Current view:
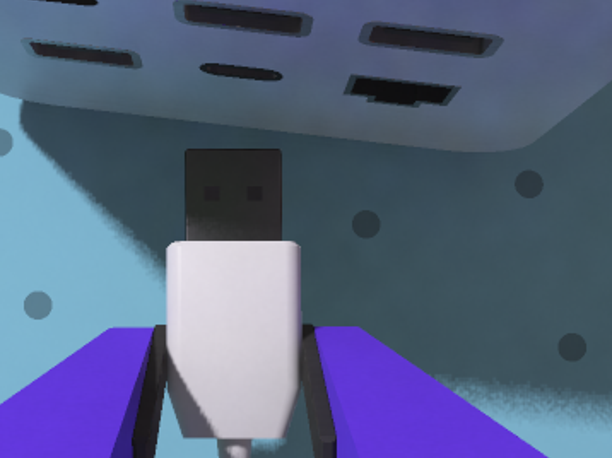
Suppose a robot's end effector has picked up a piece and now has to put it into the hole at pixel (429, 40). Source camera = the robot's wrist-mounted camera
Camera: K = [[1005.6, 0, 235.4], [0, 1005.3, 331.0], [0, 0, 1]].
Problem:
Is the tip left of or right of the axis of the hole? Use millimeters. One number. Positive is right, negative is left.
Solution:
-21.1
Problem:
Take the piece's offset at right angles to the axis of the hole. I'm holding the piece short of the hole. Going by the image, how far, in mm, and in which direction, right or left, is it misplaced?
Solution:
21.1 mm, left
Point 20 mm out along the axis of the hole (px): (409, 224)
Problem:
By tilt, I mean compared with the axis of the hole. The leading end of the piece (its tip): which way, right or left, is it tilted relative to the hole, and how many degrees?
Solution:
Left, 7°
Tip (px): (233, 152)
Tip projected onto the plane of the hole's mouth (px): (242, 74)
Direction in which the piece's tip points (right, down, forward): [0.00, -1.00, 0.08]
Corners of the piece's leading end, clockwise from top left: (184, 148), (281, 148), (280, 157), (186, 157)
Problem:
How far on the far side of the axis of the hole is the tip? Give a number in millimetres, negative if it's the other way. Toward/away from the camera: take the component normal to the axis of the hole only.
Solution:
18.2
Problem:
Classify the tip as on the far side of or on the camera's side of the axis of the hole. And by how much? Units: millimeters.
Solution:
Far side, 18.2 mm
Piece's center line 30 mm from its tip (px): (234, 391)
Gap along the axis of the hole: 10.1 mm
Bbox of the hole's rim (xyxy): [367, 24, 494, 54]
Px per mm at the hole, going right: 9.4
